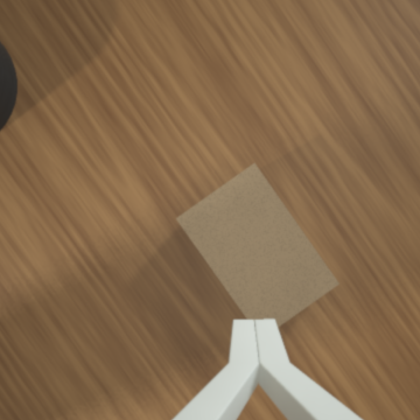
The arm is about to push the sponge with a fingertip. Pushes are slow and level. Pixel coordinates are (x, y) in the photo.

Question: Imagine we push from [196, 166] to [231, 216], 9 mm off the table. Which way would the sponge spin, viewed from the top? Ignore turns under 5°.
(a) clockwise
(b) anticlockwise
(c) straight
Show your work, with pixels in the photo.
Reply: In the photo, it goes mostly down.
The center of mass is at [256, 251].
The push's line passes through the center of mass.
Pushing down, through the center of mass, slides it with almost no turn.
Answer: c
